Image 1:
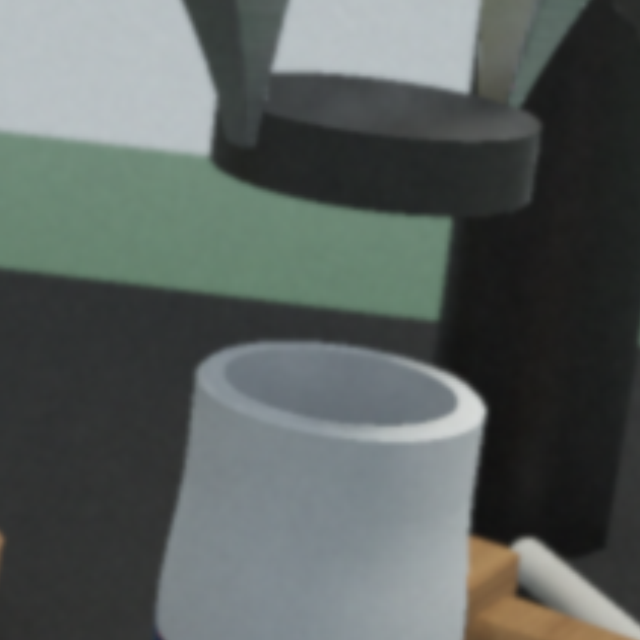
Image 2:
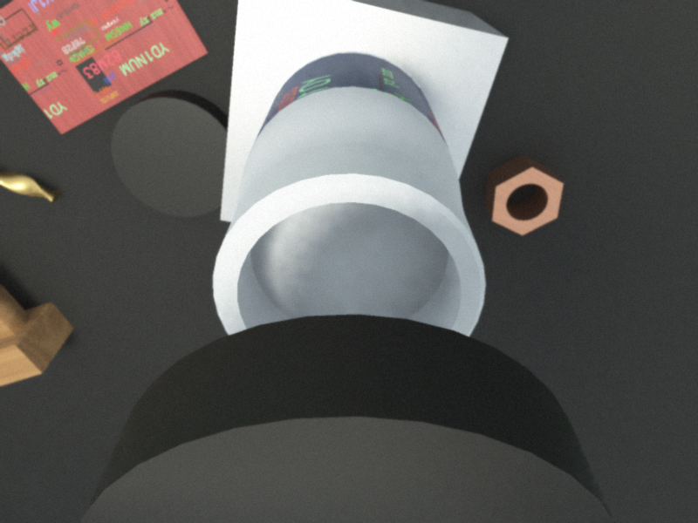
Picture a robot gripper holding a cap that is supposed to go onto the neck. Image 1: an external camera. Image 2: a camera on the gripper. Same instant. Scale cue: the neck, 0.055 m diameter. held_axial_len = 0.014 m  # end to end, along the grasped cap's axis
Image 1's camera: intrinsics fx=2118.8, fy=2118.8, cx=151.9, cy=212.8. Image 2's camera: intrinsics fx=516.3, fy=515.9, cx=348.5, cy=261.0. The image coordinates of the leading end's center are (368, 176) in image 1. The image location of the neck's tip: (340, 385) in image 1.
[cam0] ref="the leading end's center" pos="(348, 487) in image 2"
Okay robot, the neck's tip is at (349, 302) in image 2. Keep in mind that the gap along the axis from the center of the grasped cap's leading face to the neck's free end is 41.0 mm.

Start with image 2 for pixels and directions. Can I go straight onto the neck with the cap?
Yes. It's lined up and straight, so push it straight on.
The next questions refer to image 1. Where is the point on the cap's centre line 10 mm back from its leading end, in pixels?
(375, 123)
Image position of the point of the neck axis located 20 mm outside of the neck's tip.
(354, 284)
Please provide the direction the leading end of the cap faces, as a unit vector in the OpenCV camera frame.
[-0.11, 0.97, 0.24]
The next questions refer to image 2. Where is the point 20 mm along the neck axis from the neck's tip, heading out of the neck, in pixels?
(348, 374)
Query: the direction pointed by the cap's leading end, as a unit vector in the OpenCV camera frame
[0.00, -0.54, 0.84]
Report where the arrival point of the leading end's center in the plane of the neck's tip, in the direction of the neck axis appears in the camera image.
(349, 302)
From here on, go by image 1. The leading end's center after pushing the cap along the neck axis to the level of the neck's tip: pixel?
(340, 385)
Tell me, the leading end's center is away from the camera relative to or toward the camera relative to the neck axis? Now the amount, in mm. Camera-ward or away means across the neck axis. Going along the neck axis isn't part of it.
0.0 mm
